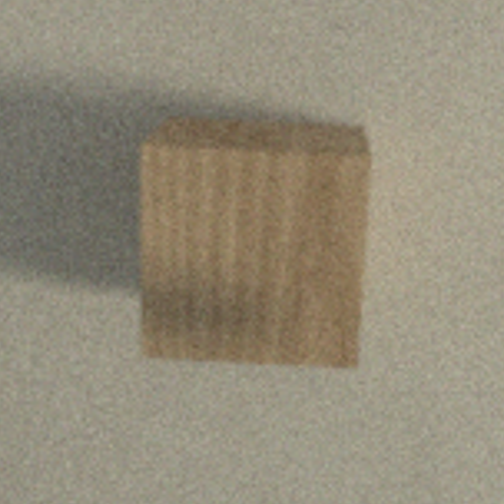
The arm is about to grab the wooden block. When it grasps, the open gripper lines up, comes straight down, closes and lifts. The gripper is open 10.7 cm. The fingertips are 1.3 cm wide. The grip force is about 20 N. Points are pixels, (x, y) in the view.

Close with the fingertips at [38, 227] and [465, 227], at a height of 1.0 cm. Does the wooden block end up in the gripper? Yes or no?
Yes
